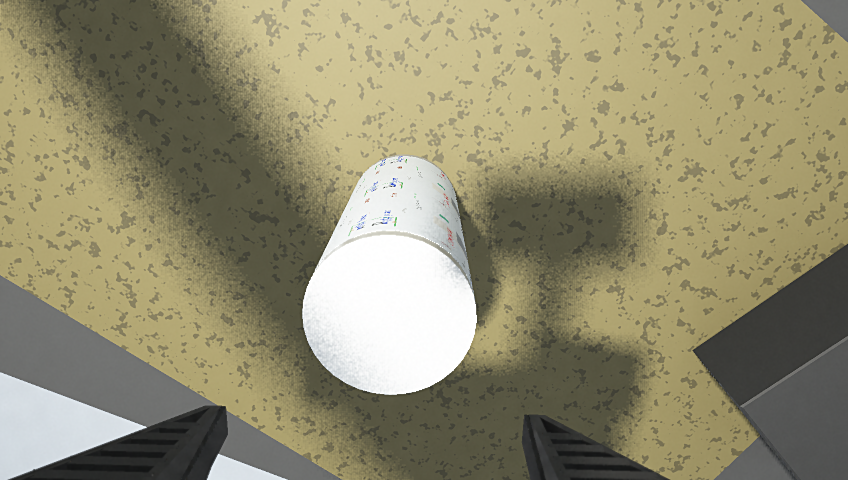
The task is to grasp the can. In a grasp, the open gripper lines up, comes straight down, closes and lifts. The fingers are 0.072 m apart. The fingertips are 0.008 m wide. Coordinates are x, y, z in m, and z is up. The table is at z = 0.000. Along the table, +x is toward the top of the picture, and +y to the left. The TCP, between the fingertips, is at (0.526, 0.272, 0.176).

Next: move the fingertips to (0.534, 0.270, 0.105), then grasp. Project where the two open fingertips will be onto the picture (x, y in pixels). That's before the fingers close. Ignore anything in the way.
(294, 281) and (501, 287)

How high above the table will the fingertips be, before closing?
0.105 m

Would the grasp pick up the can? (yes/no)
yes
